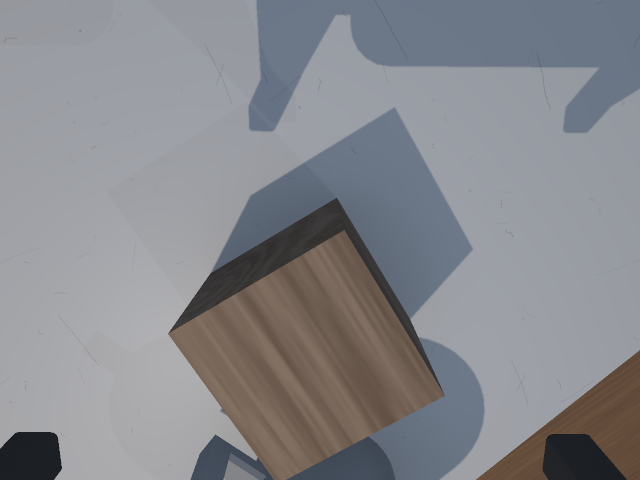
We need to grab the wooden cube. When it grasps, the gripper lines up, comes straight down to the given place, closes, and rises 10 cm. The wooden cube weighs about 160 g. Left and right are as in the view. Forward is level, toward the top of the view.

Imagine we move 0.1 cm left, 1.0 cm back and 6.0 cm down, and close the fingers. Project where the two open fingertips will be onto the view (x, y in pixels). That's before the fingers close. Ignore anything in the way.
(152, 361) and (459, 362)

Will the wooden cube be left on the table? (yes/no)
no

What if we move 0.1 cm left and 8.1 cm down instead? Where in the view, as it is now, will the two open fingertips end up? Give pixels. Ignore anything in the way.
(169, 309) and (444, 310)

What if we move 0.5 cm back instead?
(63, 472) and (540, 474)

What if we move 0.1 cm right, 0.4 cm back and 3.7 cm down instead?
(132, 380) and (488, 382)

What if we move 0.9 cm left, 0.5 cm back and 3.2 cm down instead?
(89, 393) and (459, 394)
